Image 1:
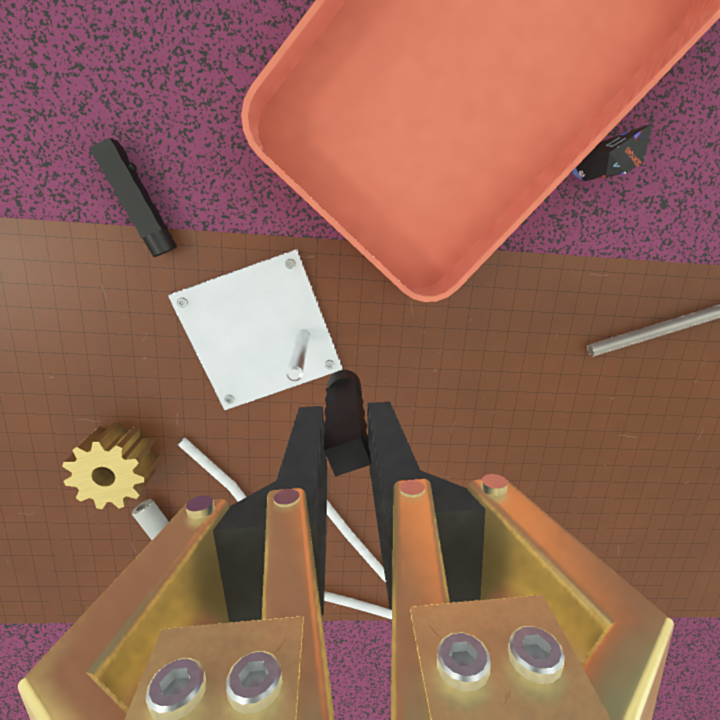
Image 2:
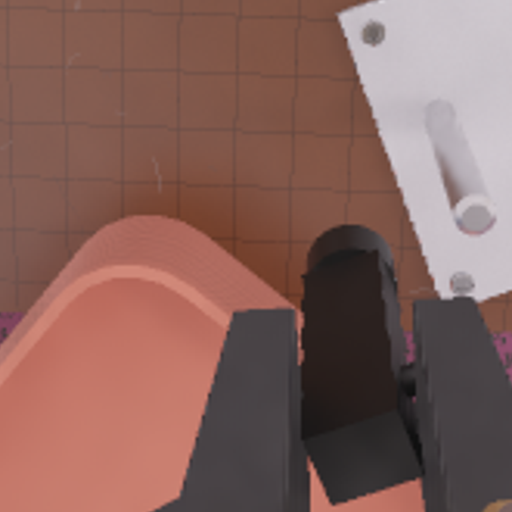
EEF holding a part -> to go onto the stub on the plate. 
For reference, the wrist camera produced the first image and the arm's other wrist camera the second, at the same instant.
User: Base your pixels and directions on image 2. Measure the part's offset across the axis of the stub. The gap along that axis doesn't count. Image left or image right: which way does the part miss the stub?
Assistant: Image left
